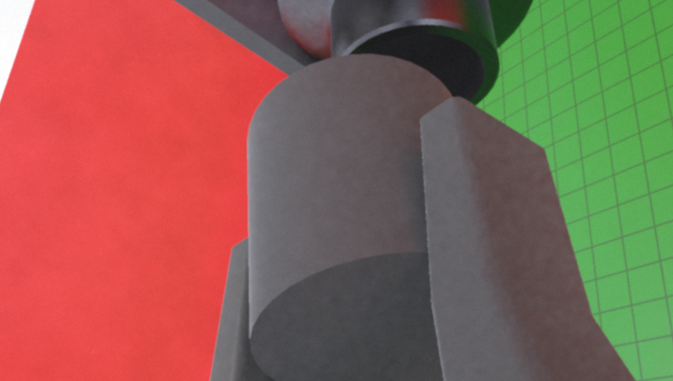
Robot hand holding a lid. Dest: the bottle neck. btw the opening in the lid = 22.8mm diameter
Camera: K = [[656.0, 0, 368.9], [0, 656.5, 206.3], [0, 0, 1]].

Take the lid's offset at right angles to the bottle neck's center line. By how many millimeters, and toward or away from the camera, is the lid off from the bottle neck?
1 mm toward the camera.

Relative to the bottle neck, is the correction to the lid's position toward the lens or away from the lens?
Away from the lens

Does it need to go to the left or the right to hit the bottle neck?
right

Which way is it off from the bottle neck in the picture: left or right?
Left

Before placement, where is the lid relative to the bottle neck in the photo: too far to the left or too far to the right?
It's too far to the left.

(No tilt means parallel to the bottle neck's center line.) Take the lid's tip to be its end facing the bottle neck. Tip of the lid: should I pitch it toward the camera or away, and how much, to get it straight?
Toward, 13°

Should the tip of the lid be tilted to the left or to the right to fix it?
The tip should be tilted to the right.
